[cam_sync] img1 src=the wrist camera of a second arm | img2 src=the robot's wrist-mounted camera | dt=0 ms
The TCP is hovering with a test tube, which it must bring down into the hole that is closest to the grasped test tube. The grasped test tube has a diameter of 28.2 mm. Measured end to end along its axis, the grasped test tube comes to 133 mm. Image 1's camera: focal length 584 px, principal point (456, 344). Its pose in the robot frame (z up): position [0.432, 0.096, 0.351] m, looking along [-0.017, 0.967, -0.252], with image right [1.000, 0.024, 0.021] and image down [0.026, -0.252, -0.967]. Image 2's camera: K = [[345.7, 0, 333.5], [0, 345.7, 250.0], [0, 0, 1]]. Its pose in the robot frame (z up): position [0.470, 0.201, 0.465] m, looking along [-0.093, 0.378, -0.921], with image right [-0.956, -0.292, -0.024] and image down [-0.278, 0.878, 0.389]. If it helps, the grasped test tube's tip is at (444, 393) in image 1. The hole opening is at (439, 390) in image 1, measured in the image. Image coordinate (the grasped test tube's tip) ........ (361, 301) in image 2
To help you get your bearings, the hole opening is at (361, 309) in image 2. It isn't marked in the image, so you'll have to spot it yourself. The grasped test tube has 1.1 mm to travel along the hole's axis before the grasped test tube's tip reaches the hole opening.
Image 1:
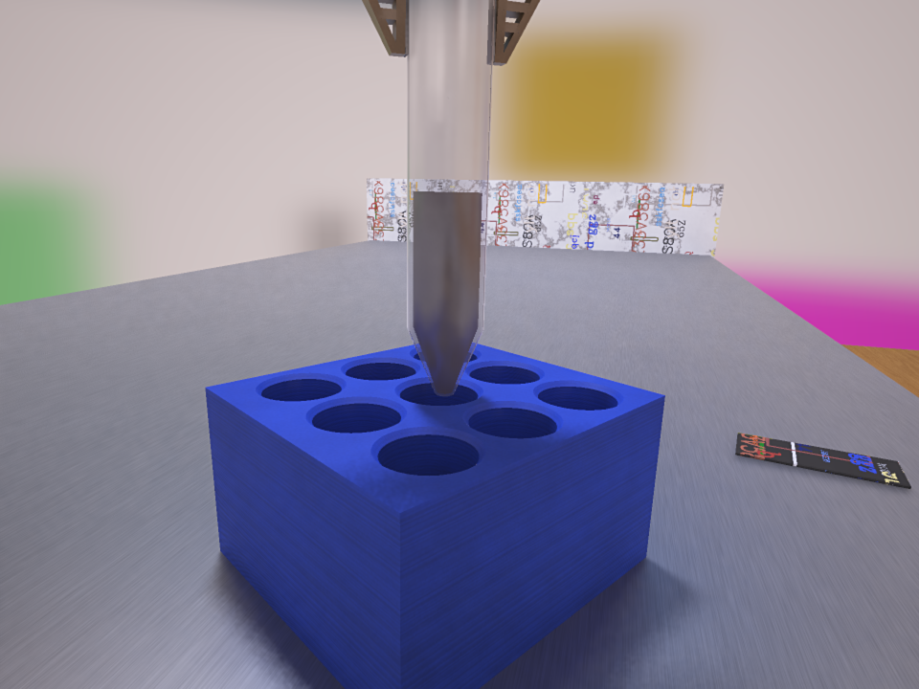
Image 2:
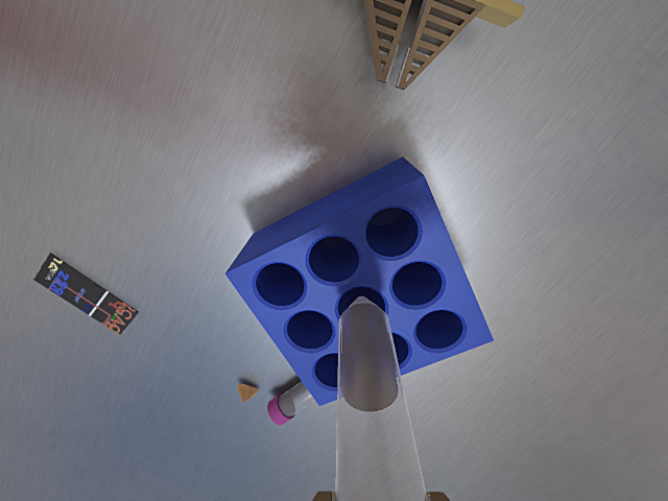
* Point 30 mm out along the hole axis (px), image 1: (440, 314)
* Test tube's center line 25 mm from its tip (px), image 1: (445, 329)
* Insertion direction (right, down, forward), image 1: [-0.02, 0.97, 0.25]
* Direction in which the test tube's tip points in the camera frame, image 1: [-0.02, 0.97, 0.25]
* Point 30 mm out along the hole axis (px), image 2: (364, 339)
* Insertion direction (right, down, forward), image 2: [0.02, -0.39, 0.92]
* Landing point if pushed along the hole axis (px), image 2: (361, 300)
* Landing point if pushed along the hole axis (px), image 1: (444, 396)
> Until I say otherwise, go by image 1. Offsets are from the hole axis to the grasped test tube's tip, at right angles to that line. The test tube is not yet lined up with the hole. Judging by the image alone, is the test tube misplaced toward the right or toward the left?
Toward the right
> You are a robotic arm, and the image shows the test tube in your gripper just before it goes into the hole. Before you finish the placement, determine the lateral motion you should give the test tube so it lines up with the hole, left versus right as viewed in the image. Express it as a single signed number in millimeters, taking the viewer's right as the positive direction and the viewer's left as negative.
-2 mm
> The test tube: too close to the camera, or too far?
Too close
